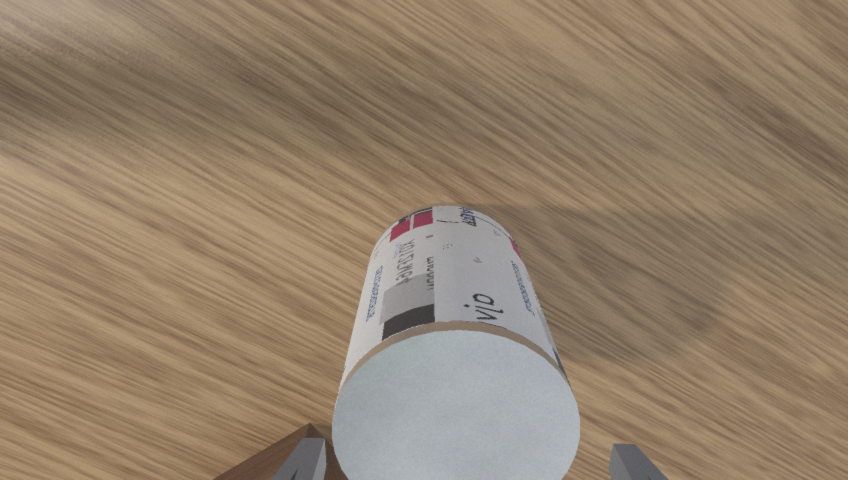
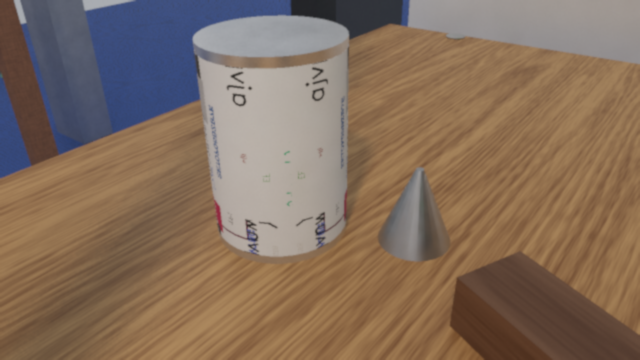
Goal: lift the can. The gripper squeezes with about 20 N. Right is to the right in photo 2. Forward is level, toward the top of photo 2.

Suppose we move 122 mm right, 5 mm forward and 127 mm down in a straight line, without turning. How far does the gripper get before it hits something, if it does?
About 57 mm
